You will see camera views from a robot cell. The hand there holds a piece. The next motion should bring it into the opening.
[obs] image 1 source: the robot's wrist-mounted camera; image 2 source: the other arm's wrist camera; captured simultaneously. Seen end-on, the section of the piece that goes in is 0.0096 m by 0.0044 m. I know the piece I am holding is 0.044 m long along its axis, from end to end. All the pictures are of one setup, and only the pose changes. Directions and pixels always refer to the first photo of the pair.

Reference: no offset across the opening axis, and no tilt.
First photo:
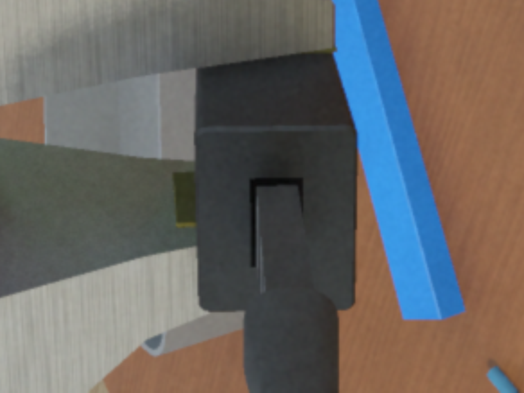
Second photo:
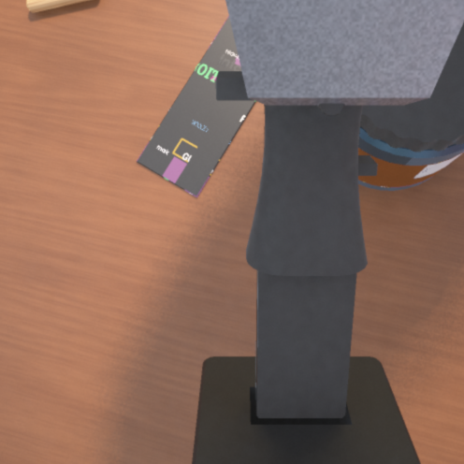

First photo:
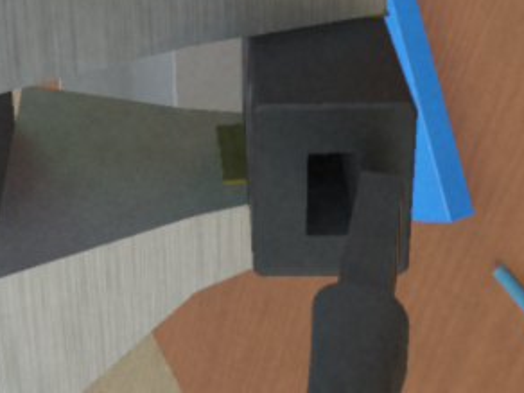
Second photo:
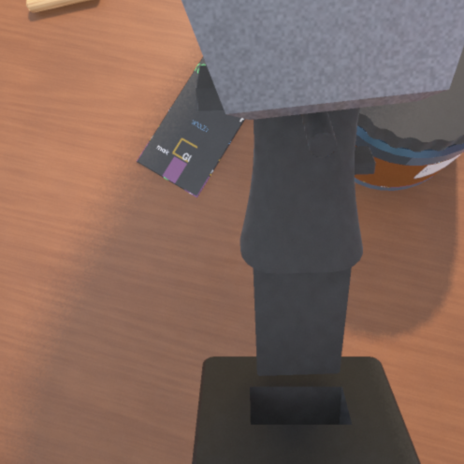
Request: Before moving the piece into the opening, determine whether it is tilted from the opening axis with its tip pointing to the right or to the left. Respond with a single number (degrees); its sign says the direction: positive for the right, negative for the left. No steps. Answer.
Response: 14.8

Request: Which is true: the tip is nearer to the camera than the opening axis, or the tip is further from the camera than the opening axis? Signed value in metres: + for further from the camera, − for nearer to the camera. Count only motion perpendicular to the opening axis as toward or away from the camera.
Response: 0.001

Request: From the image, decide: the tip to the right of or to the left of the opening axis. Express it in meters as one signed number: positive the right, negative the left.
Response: 0.005

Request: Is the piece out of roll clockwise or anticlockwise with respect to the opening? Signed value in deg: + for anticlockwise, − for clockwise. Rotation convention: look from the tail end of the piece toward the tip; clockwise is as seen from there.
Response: 0.0
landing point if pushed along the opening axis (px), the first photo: [377, 196]
